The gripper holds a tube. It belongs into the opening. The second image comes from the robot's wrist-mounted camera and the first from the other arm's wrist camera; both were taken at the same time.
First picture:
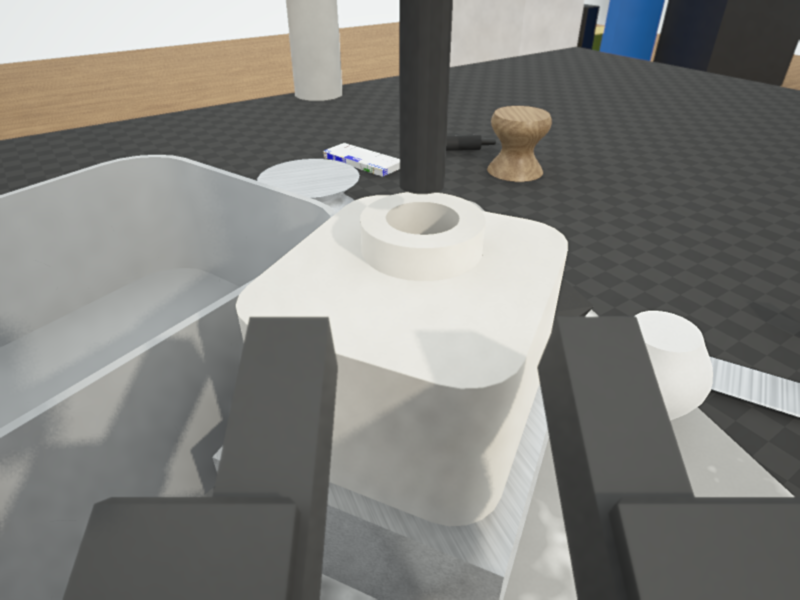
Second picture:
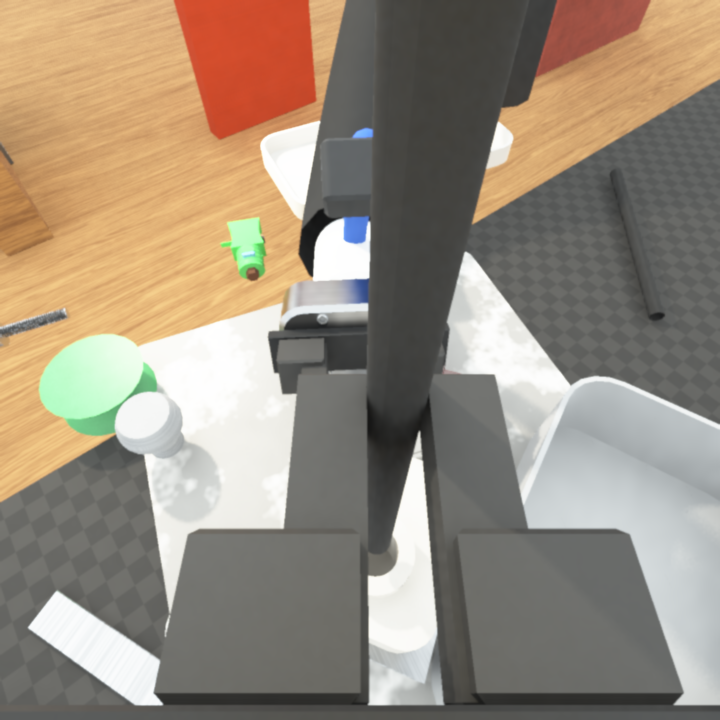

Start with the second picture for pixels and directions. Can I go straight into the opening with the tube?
Yes. It's lined up and straight, so guide it straight in.
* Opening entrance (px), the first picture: (422, 217)
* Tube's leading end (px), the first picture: (421, 185)
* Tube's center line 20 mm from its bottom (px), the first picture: (423, 90)
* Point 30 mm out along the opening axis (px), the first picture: (426, 81)
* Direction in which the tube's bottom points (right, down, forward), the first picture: [0.00, 0.82, 0.57]
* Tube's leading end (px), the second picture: (376, 539)
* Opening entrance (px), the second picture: (375, 550)
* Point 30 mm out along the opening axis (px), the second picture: (377, 530)
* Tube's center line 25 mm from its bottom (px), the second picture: (379, 521)
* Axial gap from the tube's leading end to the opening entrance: 0.88 cm
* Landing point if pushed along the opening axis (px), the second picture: (375, 545)
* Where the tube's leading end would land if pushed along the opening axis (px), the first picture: (420, 221)
